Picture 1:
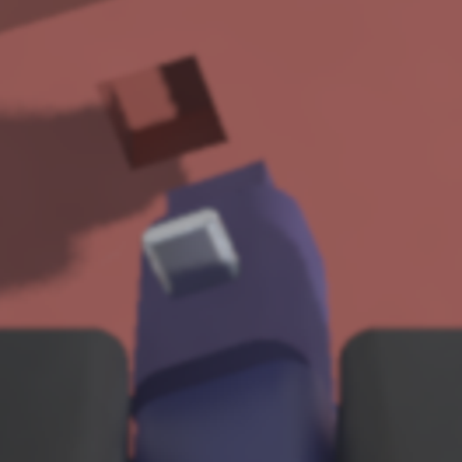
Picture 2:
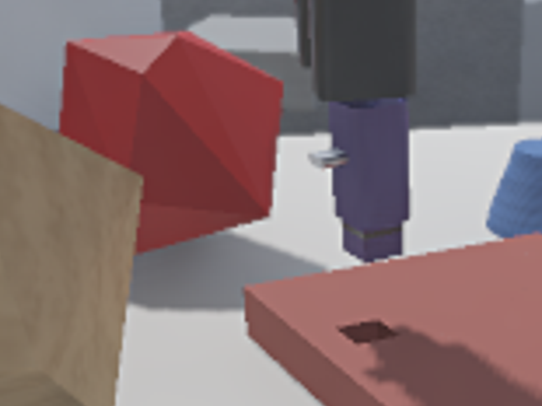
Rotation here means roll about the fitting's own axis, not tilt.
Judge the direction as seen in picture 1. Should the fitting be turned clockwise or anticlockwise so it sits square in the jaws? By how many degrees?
21° clockwise
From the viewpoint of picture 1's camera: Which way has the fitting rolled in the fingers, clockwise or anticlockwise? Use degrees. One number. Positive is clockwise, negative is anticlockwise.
-21
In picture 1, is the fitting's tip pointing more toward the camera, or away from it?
Away
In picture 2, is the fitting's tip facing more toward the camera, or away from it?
Away
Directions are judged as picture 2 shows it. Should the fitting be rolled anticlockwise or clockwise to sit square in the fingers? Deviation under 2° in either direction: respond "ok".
Clockwise
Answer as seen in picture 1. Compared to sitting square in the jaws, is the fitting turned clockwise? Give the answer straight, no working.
No
